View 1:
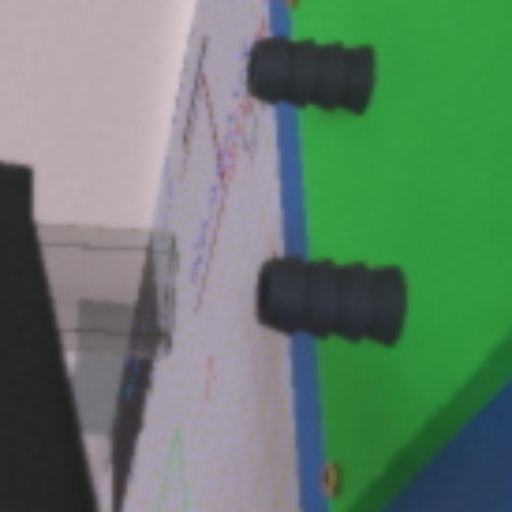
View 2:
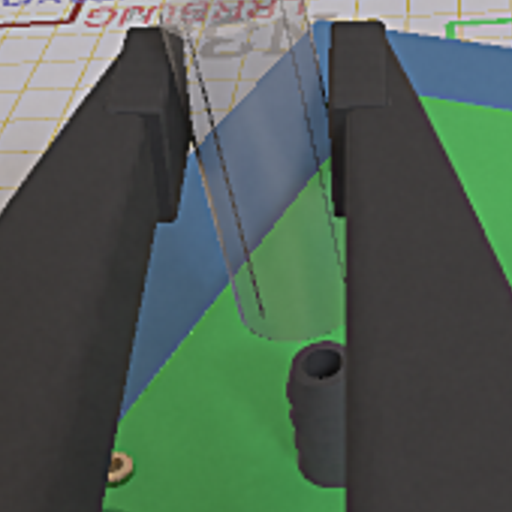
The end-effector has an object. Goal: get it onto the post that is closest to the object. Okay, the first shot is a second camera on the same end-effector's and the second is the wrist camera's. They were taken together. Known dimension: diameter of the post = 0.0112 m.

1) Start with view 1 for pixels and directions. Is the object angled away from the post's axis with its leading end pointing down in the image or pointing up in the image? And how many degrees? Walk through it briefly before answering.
Leading end at (170, 294)
10 mm back along its center line: (96, 289)
If it were straight, that would be at (97, 286)
The difference has a component of 3.4 px down in the image
At about 7.46 px/mm, that's 3.4 / 7.46 = 0.5 mm
Its rear end leans asin(0.5 / 10) = 3° that way, so its leading end points up in the image
Final answer: up, 3°
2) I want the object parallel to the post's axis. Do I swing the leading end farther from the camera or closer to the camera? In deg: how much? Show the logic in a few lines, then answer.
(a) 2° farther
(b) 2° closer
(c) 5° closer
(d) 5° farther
If it were straight, the object would be seen about 81° from end-on
It's seen about 86° from end-on
Its rear end leans 86 - 81 = 5° farther from the camera, so its leading end points closer to the camera
Final answer: d
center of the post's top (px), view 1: (263, 292)
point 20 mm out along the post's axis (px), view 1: (116, 276)
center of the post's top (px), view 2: (322, 363)
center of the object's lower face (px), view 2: (303, 298)
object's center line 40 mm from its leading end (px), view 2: (237, 29)
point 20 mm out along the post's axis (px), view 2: (306, 247)
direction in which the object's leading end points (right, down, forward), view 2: [0.18, 0.89, 0.42]
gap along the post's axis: 12.5 mm
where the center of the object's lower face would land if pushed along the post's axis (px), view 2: (313, 369)
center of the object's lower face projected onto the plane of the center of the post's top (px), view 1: (262, 303)
